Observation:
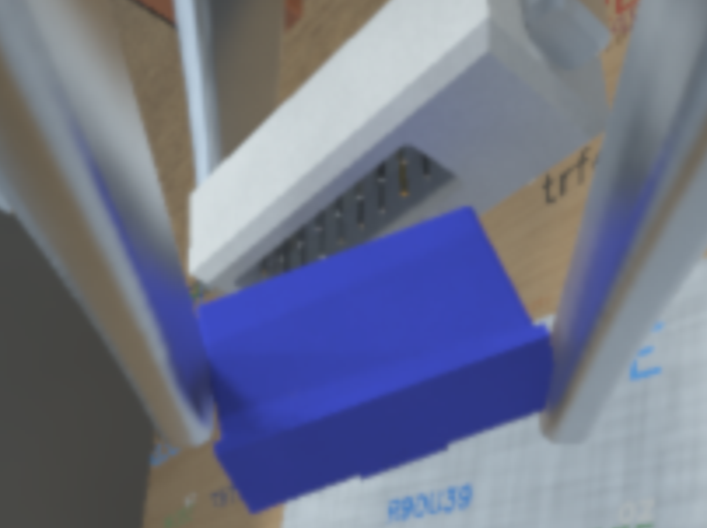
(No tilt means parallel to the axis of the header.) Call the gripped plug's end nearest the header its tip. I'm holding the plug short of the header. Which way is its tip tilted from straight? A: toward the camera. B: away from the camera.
B

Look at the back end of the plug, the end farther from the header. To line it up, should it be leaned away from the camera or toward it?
Away

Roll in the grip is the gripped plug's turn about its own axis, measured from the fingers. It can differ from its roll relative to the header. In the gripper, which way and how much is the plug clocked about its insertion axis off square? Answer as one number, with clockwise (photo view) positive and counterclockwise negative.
-14°

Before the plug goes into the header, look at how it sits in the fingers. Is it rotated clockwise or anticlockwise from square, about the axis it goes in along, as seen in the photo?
It's rotated anticlockwise from square.

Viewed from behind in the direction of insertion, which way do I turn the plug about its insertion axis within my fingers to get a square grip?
Clockwise

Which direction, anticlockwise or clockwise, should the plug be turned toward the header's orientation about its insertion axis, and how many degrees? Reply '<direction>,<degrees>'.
anticlockwise,35

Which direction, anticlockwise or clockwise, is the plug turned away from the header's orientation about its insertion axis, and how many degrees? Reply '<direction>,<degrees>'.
clockwise,35

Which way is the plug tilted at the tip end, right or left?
Left

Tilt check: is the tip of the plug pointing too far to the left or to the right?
left

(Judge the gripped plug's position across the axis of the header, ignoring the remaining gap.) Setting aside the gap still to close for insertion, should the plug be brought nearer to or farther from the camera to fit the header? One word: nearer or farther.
farther

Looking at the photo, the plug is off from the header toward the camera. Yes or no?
Yes
